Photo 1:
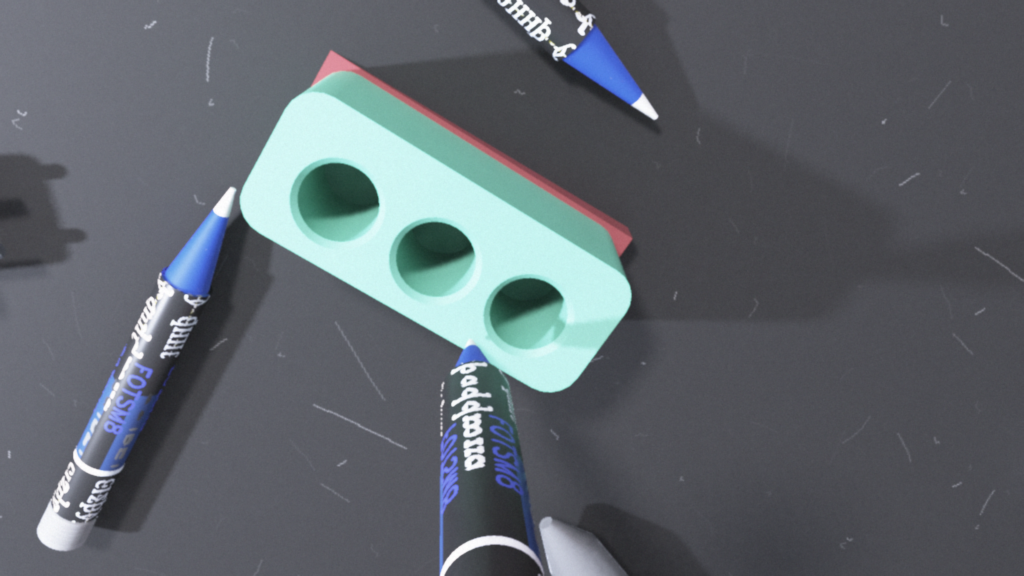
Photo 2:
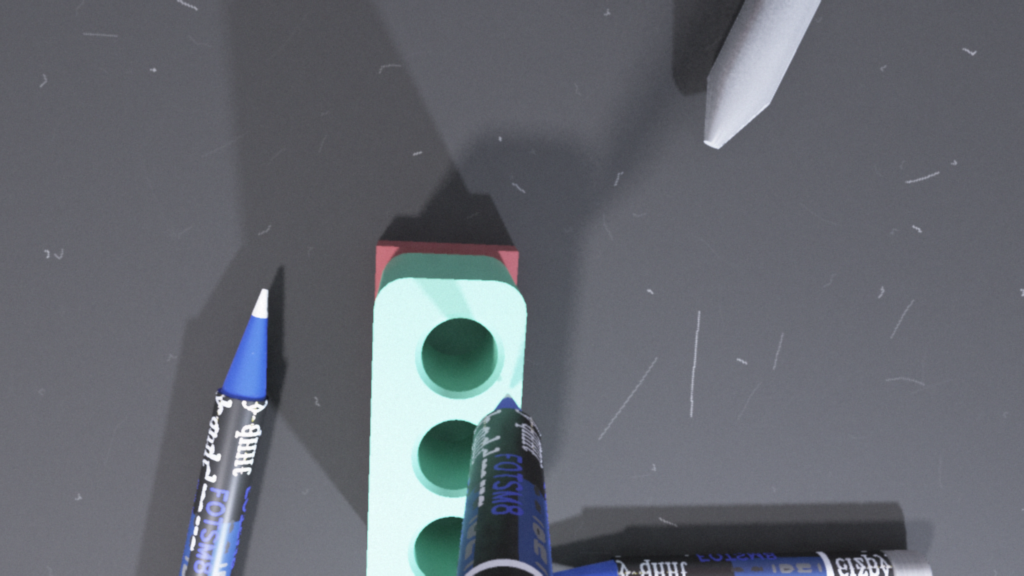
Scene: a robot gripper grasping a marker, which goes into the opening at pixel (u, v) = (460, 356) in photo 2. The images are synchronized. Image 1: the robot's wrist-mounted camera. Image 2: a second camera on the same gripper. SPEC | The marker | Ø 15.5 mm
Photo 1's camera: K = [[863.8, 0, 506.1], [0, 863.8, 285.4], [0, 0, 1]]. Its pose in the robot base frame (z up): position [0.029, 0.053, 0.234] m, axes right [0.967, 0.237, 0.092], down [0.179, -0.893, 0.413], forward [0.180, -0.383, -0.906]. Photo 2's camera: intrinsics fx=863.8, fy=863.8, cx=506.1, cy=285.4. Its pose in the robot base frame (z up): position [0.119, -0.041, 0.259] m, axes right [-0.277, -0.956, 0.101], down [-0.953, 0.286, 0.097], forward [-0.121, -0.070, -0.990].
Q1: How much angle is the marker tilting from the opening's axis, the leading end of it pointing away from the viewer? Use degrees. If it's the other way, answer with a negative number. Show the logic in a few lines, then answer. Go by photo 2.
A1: Leading end at (507, 395)
50 mm back along its center line: (506, 469)
If it were straight, that would be at (531, 474)
The difference has a component of 9.6 px toward the viewer
At about 4.43 px/mm, that's 9.6 / 4.43 = 2.2 mm
Its back end leans asin(2.2 / 50) = 3° that way, so its leading end points away from the viewer
Answer: 3

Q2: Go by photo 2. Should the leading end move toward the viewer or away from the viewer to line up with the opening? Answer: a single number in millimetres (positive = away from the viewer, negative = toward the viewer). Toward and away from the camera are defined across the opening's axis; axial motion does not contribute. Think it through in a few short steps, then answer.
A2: Photo 2: leading end at (507, 395), opening at (460, 356)
Photo 1: leading end at (471, 341), opening at (528, 316)
Let g be the gap along the axis, d the offset away from photo 2's camera, and s the offset to the right in photo 2
s ≈ 10.1 mm
In photo 2 it looks 12.2 mm out along the axis: 0.29 g + 0.96 d - 0.07 s = 12.2
In photo 1 it looks 5.6 mm out along the axis: 0.39 g - 0.33 d + 0.86 s = 5.6
Solving: g = 2.8 mm, d = 12.6 mm
Answer: -12.6

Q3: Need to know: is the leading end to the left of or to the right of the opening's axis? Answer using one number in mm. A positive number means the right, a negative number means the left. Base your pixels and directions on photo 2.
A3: 10.1

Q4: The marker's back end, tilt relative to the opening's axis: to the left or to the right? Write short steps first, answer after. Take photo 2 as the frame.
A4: Leading end at (507, 395)
50 mm back along its center line: (506, 469)
If it were straight, that would be at (531, 474)
The difference has a component of 22.9 px to the left
At about 4.78 px/mm, that's 22.9 / 4.78 = 4.8 mm
Its back end leans asin(4.8 / 50) = 6° that way, so its leading end points to the right
Answer: Left

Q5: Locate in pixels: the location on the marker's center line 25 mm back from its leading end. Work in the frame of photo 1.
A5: (474, 378)

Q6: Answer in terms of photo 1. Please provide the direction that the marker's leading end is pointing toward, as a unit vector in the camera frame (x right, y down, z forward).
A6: [-0.07, -0.29, 0.96]

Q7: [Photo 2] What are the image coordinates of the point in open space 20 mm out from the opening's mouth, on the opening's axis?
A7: (463, 380)

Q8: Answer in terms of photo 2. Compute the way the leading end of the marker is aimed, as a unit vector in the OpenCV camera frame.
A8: [0.01, -0.18, 0.98]

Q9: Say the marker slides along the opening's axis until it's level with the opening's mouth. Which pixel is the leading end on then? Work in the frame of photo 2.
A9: (506, 392)

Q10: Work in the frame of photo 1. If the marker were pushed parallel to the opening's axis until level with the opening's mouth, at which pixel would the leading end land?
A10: (471, 337)

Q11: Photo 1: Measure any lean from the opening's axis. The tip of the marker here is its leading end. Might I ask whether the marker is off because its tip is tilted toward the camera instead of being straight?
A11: No
